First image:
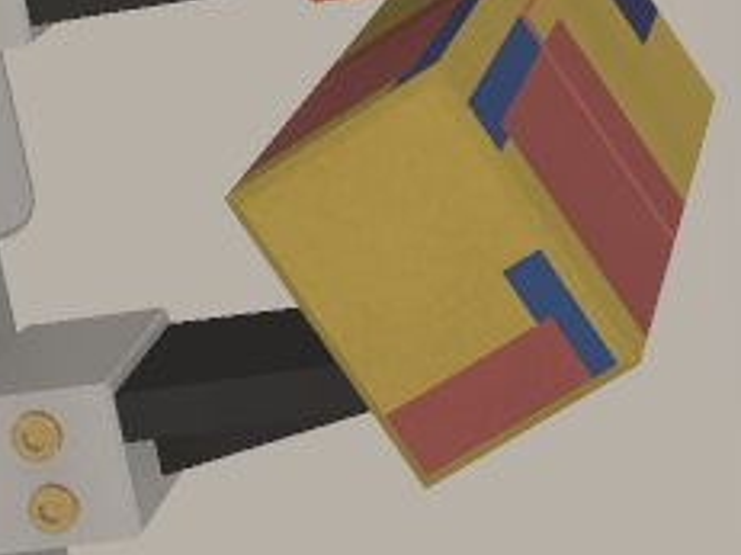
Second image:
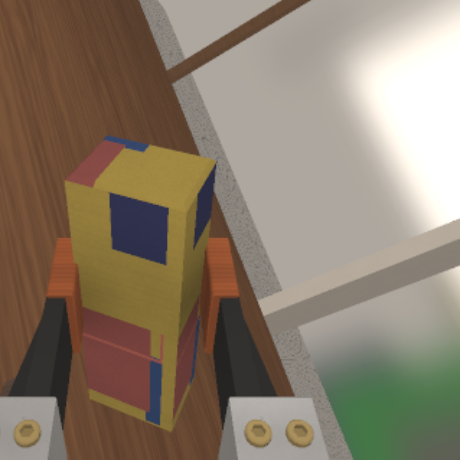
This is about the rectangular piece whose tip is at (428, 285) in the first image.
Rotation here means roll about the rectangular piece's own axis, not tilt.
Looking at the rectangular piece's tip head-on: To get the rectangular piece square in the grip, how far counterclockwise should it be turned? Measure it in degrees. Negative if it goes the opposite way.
-24
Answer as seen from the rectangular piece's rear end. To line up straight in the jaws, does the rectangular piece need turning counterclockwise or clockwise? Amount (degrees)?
24° counterclockwise
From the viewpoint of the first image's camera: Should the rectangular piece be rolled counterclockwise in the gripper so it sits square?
no
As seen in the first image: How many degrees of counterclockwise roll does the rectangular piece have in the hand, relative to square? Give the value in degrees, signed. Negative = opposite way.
24
